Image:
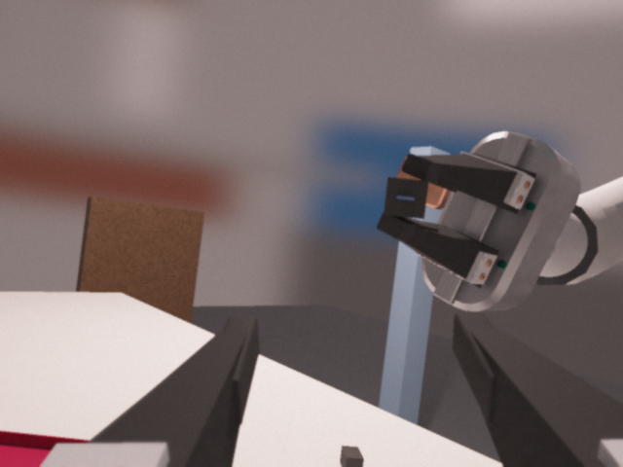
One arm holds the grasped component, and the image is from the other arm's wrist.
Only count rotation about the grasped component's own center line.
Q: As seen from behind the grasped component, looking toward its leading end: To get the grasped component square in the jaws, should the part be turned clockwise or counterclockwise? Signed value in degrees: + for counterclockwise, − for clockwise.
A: 16.9
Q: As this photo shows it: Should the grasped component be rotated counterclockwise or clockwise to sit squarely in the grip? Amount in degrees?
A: 16.9° clockwise
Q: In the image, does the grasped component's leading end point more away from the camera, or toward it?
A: toward
